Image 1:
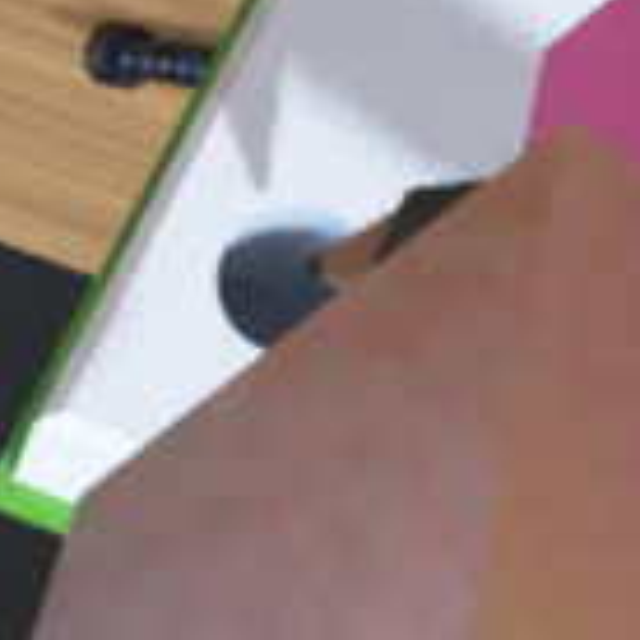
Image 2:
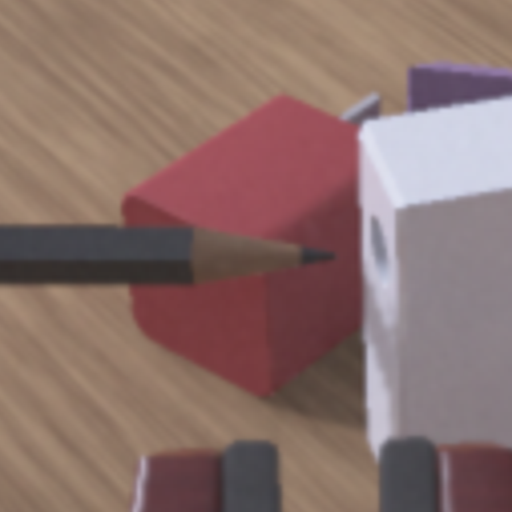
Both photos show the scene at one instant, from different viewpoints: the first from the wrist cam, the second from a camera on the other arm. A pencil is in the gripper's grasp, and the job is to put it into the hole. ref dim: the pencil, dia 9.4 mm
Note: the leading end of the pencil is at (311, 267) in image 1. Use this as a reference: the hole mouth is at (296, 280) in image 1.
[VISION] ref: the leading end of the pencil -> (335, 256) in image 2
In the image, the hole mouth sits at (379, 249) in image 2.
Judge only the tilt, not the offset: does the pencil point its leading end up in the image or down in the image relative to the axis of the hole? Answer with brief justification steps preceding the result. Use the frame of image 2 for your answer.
Leading end at (335, 256)
30 mm back along its center line: (120, 255)
If it were straight, that would be at (122, 292)
The difference has a component of 37.4 px up in the image
At about 7.2 px/mm, that's 37.4 / 7.2 = 5.2 mm
Its back end leans asin(5.2 / 30) = 10° that way, so its leading end points down in the image
Answer: Down

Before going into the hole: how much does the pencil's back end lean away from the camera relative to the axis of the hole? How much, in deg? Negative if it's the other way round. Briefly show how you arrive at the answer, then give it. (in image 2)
If it were straight, the pencil would be seen about 80° from end-on
It's seen about 93° from end-on
Its back end leans 93 - 80 = 13° away from the camera, so its leading end points toward the camera
Answer: +13

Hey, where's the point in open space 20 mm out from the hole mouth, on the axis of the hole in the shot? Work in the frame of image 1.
(342, 228)

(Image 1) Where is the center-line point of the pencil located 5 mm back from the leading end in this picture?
(344, 265)

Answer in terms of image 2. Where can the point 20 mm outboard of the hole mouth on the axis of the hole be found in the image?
(238, 274)

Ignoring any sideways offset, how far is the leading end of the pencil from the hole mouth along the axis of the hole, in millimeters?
6.3 mm

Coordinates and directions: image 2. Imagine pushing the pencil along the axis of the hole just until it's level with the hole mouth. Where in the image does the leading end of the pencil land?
(379, 248)

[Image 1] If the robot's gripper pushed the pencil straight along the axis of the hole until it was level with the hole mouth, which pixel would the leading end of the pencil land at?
(298, 282)

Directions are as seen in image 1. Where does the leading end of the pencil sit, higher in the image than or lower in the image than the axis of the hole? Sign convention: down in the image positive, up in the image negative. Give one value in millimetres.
+0.2
